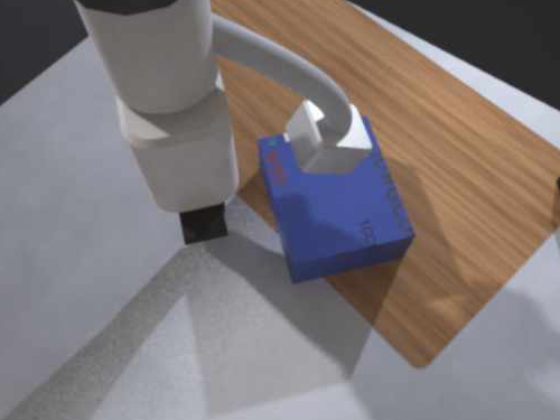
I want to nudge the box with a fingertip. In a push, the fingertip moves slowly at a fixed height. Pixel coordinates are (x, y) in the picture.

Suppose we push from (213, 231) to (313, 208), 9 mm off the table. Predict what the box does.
It slides along with almost no turn.

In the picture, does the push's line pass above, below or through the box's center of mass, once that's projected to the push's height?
Through it

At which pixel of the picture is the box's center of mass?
(330, 198)

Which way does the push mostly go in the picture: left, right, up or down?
right
